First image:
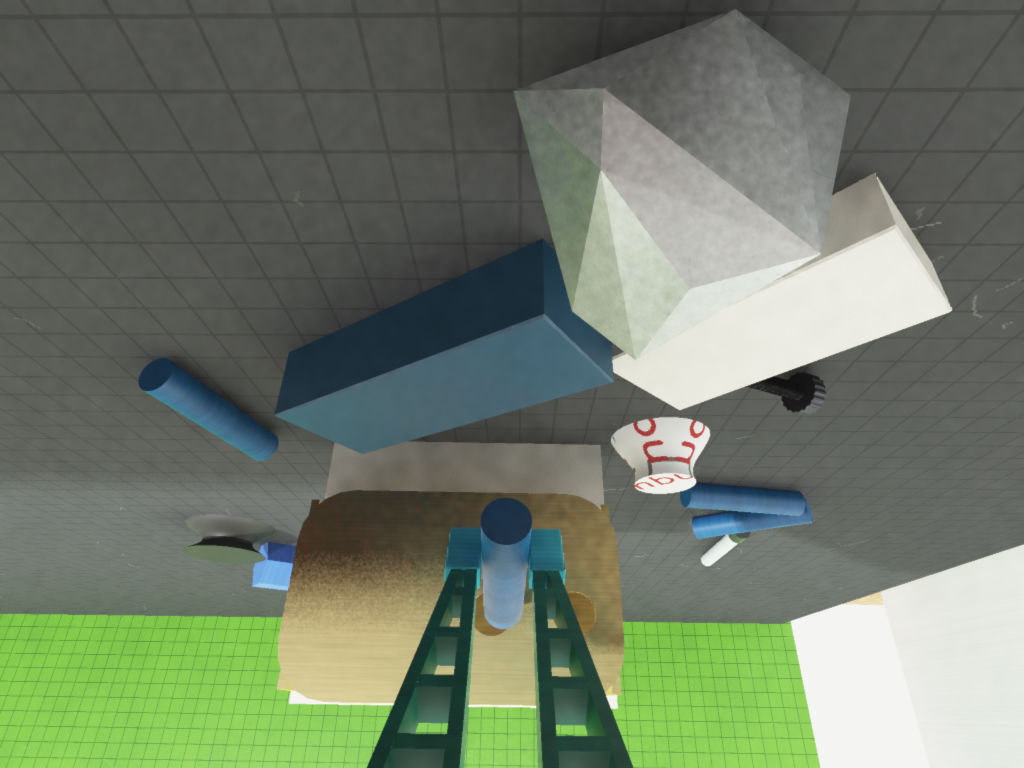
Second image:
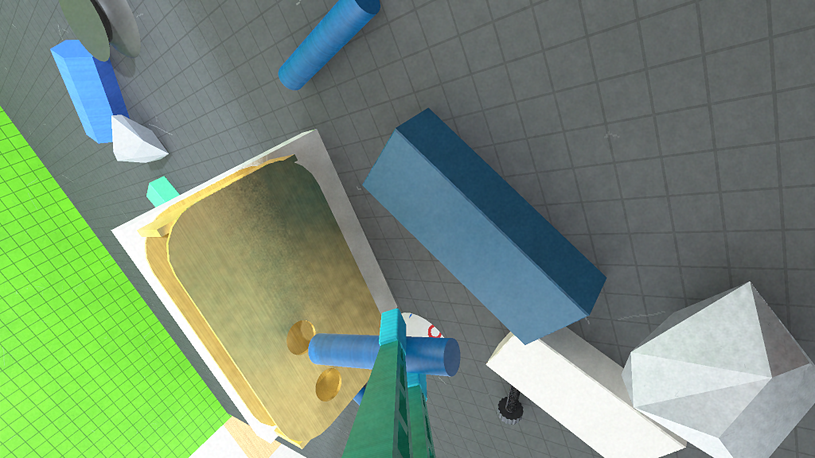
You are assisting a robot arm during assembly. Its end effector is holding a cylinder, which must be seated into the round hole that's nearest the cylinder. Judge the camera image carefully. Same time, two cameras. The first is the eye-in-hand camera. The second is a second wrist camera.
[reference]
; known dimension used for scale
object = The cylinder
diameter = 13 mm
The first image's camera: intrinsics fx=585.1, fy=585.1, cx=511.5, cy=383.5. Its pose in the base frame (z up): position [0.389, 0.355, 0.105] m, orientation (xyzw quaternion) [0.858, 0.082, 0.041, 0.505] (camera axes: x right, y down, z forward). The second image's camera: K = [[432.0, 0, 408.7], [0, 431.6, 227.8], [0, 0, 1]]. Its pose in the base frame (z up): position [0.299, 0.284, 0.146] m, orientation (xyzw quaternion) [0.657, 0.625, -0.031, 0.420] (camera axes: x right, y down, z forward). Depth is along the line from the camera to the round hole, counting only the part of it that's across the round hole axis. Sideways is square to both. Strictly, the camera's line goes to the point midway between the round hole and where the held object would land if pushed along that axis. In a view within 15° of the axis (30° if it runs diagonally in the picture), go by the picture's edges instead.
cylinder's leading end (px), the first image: (503, 608)
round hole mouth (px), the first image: (491, 612)
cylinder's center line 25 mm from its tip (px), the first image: (504, 580)
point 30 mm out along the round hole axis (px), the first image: (490, 598)
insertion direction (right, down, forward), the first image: [-0.01, 0.49, 0.87]
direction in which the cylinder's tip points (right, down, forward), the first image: [-0.02, 0.64, 0.77]
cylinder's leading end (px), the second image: (319, 348)
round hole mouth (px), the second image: (301, 337)
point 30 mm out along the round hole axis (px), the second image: (345, 349)
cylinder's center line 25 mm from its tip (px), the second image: (365, 351)
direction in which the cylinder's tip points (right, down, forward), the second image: [-0.84, 0.10, 0.53]
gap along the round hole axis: 10.3 mm
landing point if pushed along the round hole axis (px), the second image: (305, 344)
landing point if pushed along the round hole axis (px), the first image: (503, 613)

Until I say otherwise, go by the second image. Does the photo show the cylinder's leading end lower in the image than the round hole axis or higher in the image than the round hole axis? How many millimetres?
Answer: lower, 2.5 mm

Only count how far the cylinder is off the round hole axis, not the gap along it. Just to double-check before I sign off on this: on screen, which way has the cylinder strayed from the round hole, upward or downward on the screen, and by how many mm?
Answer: Downward, 2.5 mm

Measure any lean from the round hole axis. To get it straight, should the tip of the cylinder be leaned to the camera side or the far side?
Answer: Lean it 7° to the far side.

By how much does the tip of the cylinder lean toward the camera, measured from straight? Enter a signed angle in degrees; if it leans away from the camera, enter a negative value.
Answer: 7°

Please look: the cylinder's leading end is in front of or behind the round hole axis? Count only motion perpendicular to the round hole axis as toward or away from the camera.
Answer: behind
